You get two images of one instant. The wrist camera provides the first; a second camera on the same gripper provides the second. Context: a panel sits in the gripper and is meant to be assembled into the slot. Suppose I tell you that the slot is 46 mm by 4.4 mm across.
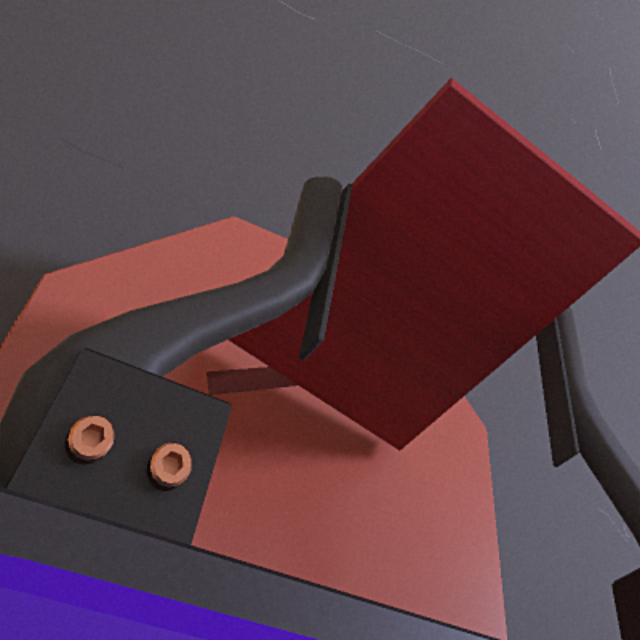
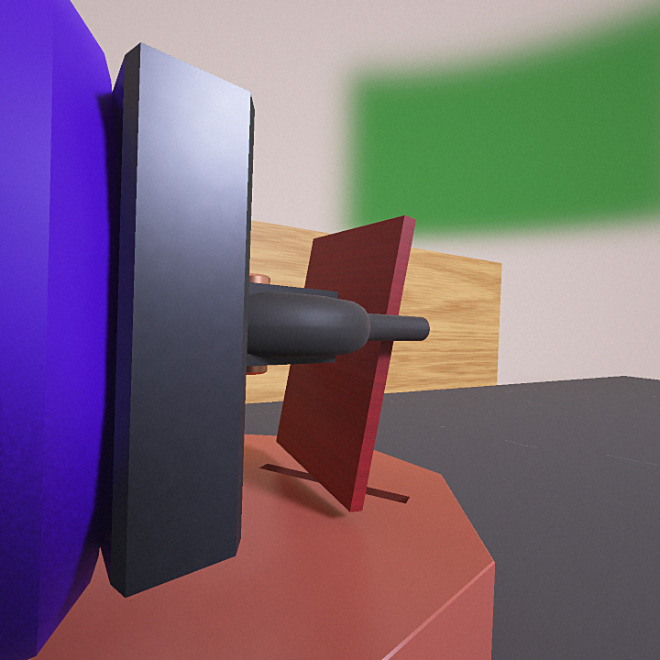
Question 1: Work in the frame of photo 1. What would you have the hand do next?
Swing the panel's tail end 8 degrees closer to the camera, pivoting on its tip. Turn it 34 degrees counterclockwise, as seen from its tail end. Move the panel 2.2 mm up in the image and 5.3 mm farther from the camera. Then guide it straight in.
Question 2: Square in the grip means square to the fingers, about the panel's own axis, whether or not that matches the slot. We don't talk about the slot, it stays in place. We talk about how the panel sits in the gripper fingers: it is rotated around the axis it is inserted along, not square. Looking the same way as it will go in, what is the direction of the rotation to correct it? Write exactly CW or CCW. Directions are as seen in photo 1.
CCW
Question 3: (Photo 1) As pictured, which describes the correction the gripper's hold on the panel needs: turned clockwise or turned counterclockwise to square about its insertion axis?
It needs to be turned counterclockwise.
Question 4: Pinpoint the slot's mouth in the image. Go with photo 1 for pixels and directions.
(312, 373)
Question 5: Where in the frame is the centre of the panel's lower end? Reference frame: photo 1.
(313, 387)
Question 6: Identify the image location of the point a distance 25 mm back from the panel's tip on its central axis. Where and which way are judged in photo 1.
(391, 313)
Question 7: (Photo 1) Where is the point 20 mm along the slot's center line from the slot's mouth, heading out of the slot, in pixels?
(363, 323)
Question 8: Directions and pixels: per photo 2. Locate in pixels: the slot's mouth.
(328, 481)
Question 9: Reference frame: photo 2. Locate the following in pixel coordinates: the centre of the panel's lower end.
(311, 470)
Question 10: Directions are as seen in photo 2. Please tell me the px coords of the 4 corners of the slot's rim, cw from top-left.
(258, 468), (267, 463), (410, 496), (405, 503)
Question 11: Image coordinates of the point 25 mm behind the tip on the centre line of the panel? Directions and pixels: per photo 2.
(327, 383)
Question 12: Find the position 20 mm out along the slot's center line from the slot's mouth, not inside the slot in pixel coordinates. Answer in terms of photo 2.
(331, 412)
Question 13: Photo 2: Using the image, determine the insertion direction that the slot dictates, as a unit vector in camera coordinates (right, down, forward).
[-0.04, 1.00, 0.01]
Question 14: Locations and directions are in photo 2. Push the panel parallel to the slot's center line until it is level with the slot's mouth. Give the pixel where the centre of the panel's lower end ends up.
(310, 484)
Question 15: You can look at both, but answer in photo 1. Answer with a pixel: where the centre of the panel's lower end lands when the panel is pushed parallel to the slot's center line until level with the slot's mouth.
(303, 397)
